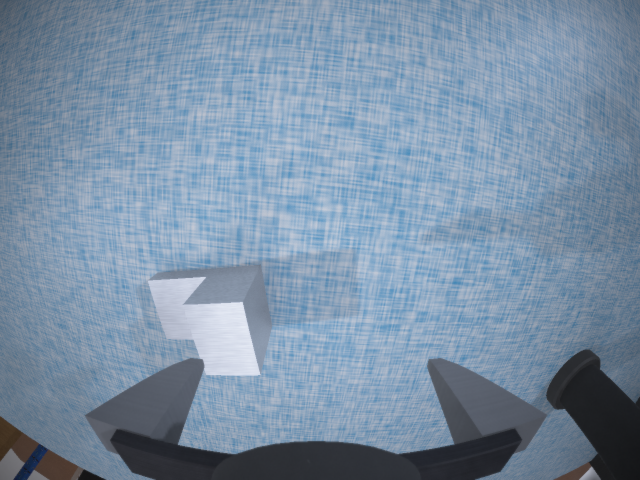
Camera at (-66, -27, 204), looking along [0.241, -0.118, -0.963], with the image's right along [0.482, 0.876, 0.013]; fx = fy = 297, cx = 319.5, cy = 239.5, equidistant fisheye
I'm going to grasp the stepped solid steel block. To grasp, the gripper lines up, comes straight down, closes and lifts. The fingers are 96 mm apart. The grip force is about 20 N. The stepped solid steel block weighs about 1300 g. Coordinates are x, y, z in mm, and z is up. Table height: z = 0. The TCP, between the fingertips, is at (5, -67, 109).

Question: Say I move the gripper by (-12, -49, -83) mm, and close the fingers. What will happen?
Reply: It's held firmly, and lifts cleanly.

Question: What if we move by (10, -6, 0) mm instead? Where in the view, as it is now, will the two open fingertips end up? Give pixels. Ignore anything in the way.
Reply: (208, 382) and (421, 382)

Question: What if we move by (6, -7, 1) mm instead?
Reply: (199, 377) and (417, 379)
